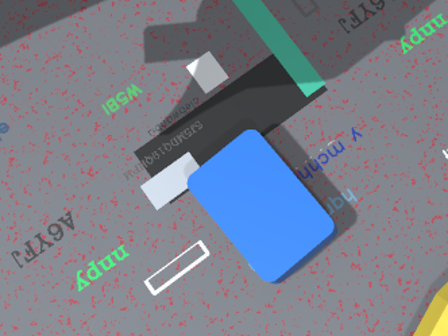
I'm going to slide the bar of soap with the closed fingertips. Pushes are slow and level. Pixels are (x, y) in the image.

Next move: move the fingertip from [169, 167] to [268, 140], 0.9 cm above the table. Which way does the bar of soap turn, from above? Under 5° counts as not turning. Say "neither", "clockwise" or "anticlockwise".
clockwise
